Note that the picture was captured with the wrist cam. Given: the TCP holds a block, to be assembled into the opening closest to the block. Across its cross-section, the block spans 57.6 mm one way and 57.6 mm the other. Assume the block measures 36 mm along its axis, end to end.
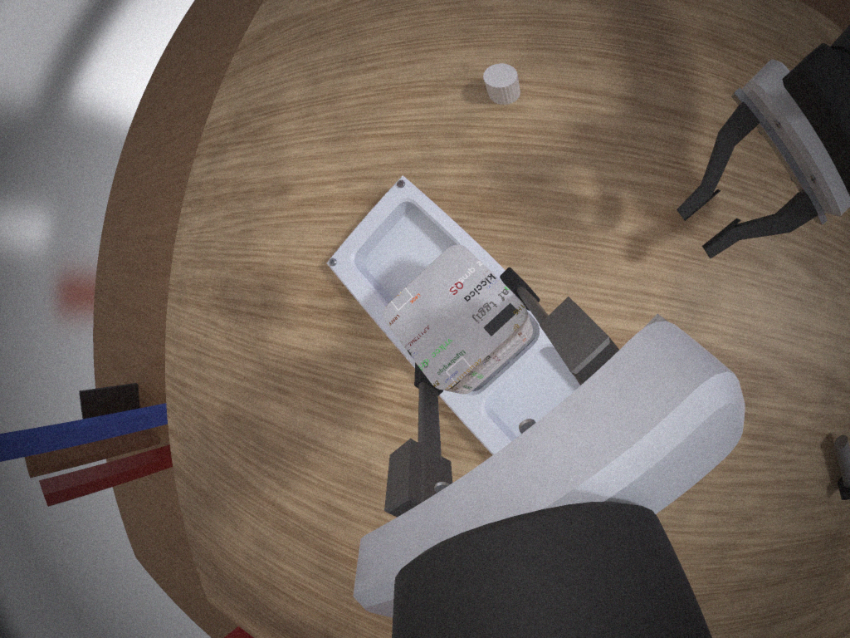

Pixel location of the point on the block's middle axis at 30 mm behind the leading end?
(453, 316)
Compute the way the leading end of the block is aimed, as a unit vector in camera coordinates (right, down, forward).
[0.37, 0.26, 0.89]
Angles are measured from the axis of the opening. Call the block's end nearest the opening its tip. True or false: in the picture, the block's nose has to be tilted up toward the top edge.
True
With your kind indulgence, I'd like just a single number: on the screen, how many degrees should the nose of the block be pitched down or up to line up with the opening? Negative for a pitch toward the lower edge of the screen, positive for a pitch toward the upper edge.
+15.9°
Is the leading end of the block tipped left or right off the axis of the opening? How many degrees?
Right, 3.9 degrees
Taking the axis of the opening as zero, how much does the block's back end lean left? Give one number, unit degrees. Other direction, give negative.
+3.9
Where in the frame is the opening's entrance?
(472, 330)
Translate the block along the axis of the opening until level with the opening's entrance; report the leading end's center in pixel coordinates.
(472, 329)
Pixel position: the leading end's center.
(469, 330)
